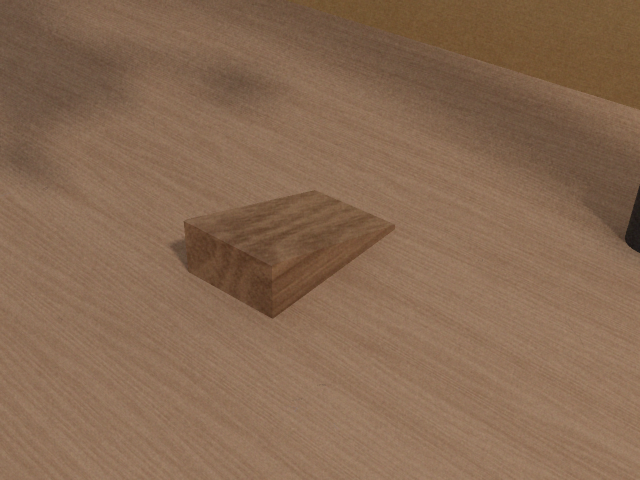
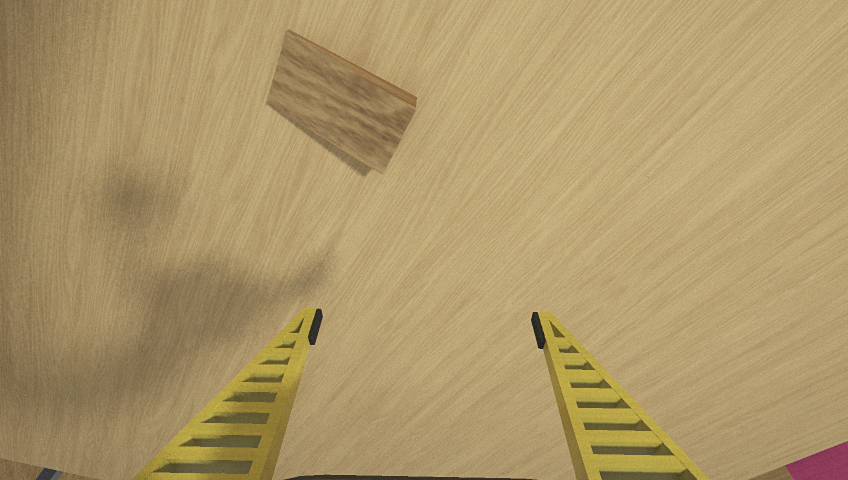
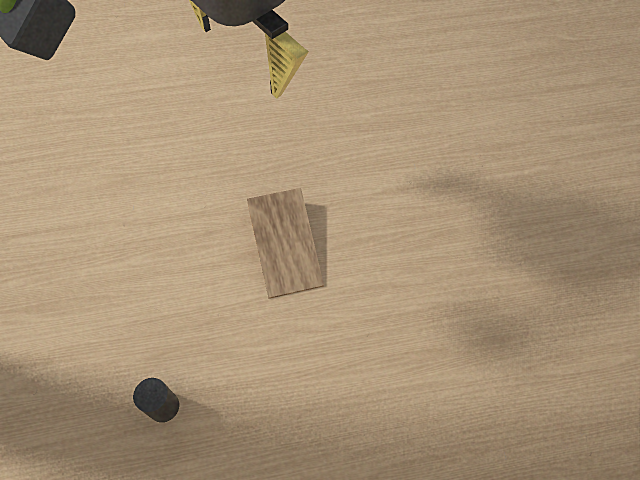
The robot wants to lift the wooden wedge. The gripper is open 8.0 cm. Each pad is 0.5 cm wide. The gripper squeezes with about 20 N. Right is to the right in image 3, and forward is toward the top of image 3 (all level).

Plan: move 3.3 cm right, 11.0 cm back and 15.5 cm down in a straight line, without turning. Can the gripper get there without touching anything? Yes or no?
Yes
